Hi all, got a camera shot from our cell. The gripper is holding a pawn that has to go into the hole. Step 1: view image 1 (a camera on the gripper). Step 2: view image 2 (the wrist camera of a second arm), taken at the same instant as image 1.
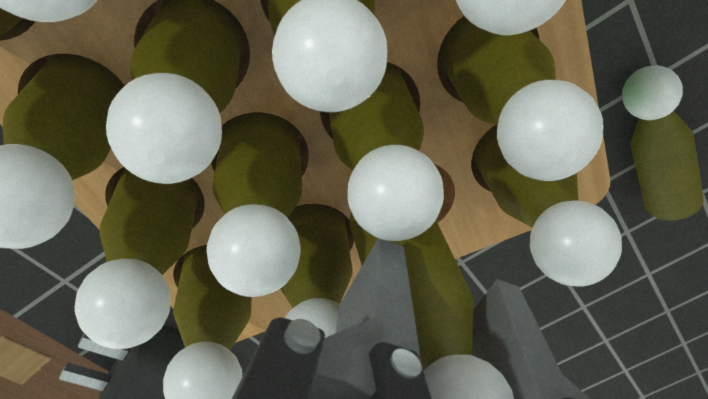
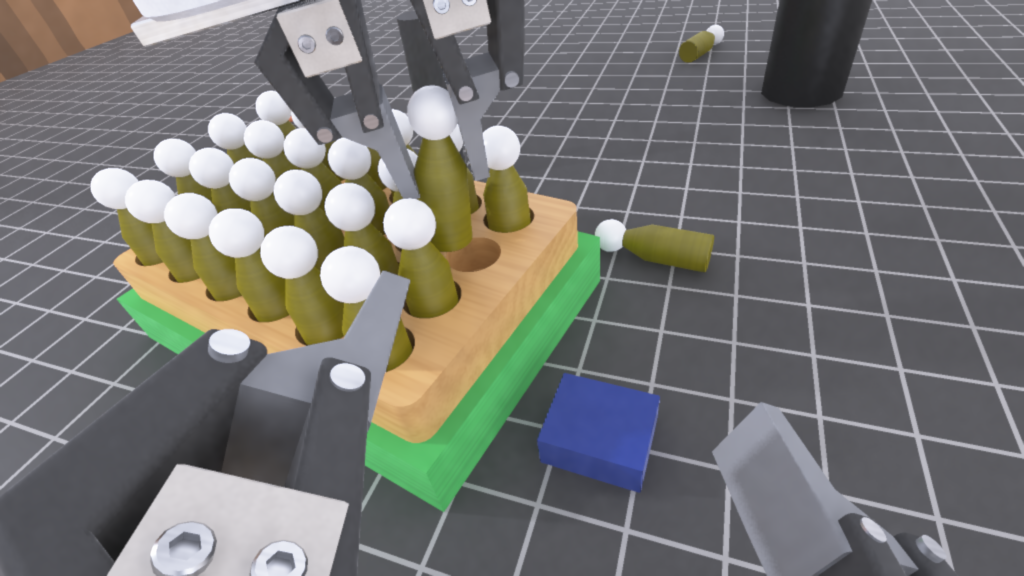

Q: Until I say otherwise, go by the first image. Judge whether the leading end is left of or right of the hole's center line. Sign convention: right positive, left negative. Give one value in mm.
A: -6.5
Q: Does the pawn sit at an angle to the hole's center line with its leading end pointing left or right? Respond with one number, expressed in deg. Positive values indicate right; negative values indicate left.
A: -4.1
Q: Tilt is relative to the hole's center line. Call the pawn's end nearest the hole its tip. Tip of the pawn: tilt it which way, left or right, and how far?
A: 4.1° to the right
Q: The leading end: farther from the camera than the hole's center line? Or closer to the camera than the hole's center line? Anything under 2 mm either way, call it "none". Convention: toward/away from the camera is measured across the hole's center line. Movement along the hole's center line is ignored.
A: Closer
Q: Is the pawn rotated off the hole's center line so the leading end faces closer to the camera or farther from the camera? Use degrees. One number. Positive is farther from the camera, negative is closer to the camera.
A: -3.8
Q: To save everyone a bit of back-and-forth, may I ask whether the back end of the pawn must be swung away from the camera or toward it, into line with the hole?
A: Toward
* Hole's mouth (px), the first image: (411, 198)
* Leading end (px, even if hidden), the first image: (388, 214)
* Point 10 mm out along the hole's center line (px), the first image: (418, 222)
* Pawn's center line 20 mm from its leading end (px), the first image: (411, 273)
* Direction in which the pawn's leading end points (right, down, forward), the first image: [-0.19, -0.61, 0.77]
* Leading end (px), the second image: (448, 238)
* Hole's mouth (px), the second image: (473, 254)
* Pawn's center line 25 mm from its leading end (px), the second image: (442, 183)
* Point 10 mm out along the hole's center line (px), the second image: (469, 234)
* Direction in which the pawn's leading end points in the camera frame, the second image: [0.02, 0.75, 0.66]
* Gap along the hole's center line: 10.4 mm
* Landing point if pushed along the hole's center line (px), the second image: (453, 258)
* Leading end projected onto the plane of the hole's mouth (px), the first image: (382, 190)
